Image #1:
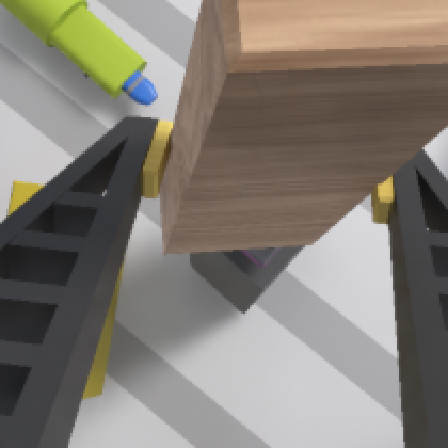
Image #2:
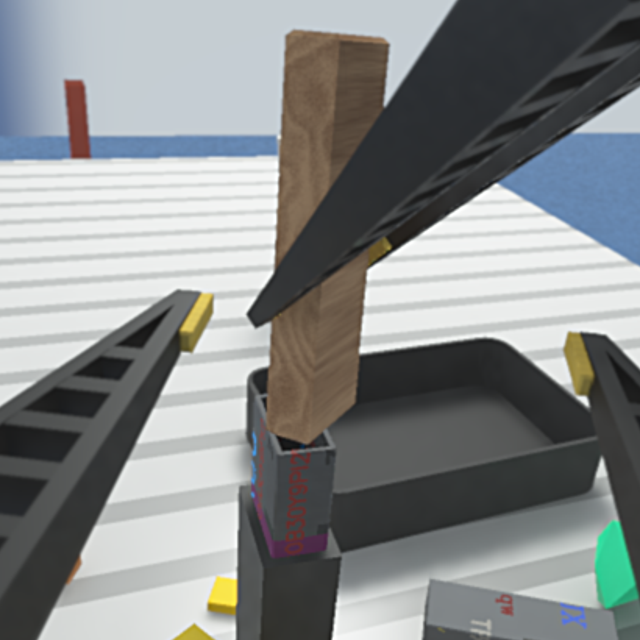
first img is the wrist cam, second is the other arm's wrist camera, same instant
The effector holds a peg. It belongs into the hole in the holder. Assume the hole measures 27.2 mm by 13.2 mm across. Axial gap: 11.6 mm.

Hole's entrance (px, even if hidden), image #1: (294, 161)
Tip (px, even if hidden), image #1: (234, 217)
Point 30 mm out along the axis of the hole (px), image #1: (312, 121)
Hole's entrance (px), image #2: (293, 420)
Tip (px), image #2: (311, 420)
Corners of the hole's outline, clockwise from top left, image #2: (260, 397), (304, 393), (330, 446), (281, 451)
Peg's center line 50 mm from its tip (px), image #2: (326, 225)
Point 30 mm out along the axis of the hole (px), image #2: (299, 324)
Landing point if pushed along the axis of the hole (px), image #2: (309, 457)
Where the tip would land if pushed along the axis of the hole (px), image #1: (232, 226)
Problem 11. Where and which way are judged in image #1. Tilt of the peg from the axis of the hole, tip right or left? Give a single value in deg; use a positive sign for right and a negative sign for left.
-6
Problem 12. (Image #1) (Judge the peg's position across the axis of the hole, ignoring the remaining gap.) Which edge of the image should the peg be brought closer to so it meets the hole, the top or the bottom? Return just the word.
top
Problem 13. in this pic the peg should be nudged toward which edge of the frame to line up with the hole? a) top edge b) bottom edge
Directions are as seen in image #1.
a
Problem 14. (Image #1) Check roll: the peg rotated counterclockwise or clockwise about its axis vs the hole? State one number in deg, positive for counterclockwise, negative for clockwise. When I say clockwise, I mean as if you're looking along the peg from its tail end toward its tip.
-43
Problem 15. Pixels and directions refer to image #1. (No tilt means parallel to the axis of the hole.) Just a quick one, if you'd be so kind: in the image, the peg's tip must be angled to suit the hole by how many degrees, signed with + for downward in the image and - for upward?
-3°
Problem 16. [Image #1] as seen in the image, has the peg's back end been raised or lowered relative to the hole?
it's been raised.
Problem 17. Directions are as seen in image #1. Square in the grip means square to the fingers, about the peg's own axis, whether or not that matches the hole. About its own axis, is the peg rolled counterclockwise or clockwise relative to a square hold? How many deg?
Counterclockwise, 12°
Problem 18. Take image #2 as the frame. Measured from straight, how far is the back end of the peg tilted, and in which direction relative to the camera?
6°, away from the camera
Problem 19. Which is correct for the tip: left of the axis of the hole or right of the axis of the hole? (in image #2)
Right
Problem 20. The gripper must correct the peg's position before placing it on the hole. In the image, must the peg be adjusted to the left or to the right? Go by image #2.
To the left
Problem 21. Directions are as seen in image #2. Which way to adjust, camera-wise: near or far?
Far.
